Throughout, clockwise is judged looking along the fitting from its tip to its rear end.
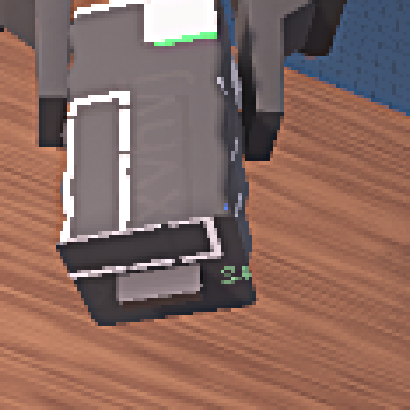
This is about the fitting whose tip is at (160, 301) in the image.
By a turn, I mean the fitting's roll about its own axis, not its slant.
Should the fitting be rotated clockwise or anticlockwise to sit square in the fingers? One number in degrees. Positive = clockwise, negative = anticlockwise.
19

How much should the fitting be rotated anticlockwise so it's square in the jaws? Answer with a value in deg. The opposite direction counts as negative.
-19
